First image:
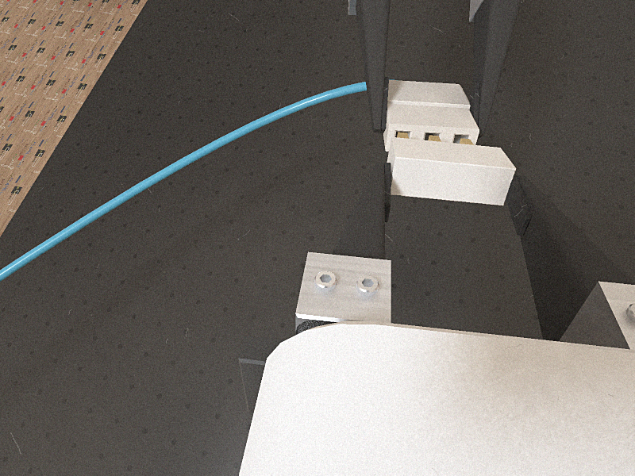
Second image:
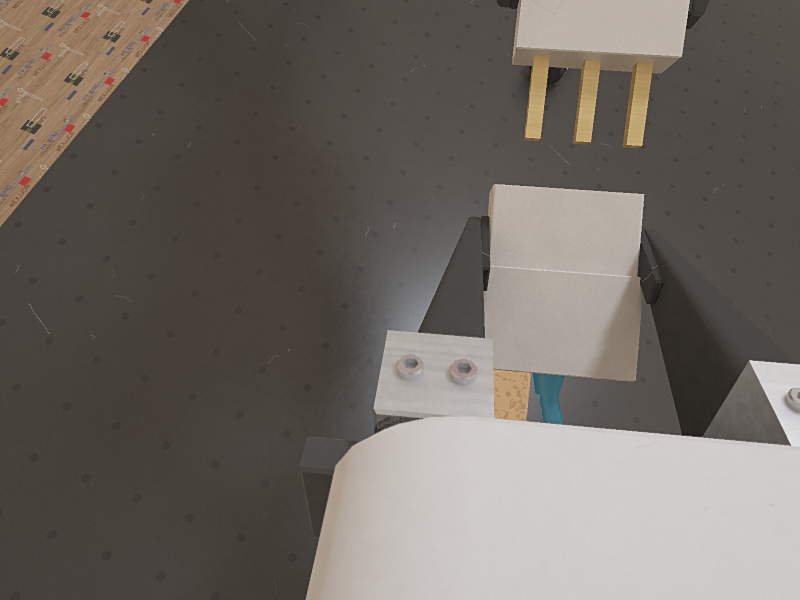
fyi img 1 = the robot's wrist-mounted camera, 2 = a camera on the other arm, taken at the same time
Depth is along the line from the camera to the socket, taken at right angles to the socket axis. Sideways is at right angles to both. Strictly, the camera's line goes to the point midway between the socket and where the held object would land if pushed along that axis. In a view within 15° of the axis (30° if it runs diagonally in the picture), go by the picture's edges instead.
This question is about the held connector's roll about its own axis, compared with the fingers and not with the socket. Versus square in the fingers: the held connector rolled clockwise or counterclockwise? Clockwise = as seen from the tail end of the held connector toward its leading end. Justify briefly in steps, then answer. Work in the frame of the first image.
Across its leading end, its midline runs from (397, 136) to (468, 143)
Square in the fingers, that would run from (396, 137) to (469, 142)
So it's rolled about 2° clockwise
Answer: Clockwise

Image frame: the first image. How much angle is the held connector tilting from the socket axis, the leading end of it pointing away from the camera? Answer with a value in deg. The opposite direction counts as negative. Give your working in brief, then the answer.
If it were straight, the held connector would be seen about 29° from end-on
It's seen about 23° from end-on
Its tail end leans 29 - 23 = 6° closer to the camera, so its leading end points farther from the camera
Answer: 6

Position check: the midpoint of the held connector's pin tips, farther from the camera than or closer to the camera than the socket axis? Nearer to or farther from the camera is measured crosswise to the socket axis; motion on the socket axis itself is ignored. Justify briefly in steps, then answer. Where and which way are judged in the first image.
The first image: leading end at (433, 140), socket at (431, 140)
The second image: leading end at (581, 142), socket at (563, 193)
Let g be the gap along the axis, d the offset away from the first image's camera, and s the offset to the right in the first image
s ≈ 0.6 mm
In the first image it looks 0.1 mm out along the axis: 0.48 g + 0.88 d = 0.1
In the second image it looks 12.3 mm out along the axis: 0.98 g - 0.15 d + 0.11 s = 12.3
Solving: g = 11.5 mm, d = -6.2 mm
Answer: Closer

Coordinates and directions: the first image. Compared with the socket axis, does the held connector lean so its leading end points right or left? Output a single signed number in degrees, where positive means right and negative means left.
-2

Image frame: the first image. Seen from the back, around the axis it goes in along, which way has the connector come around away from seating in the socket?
Clockwise
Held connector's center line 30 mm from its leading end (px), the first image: (447, 173)
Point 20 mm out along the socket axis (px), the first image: (439, 165)
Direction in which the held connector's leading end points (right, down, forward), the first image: [0.05, -0.54, 0.84]
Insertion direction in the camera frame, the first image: [0.04, -0.63, 0.77]
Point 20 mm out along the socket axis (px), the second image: (569, 115)
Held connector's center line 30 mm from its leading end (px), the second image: (597, 13)
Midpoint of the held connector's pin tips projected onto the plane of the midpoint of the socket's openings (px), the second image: (577, 190)
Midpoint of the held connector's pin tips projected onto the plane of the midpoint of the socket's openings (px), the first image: (428, 126)
